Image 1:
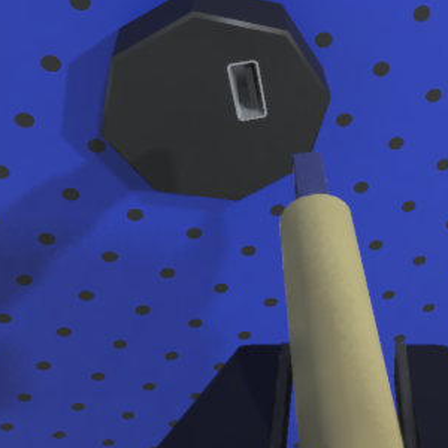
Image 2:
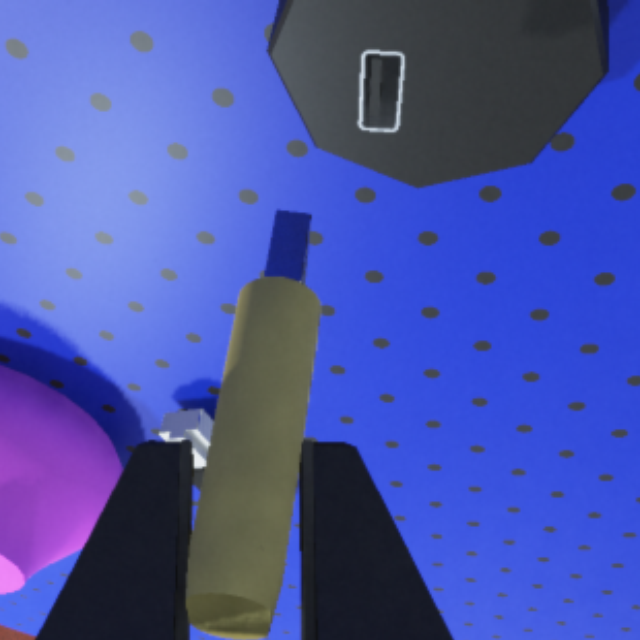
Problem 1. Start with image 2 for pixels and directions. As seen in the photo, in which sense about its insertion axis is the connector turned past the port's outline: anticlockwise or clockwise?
clockwise
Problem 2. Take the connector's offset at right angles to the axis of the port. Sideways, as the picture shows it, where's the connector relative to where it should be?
Too far left
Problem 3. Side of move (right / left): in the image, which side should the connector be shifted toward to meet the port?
Right
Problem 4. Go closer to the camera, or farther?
Closer.
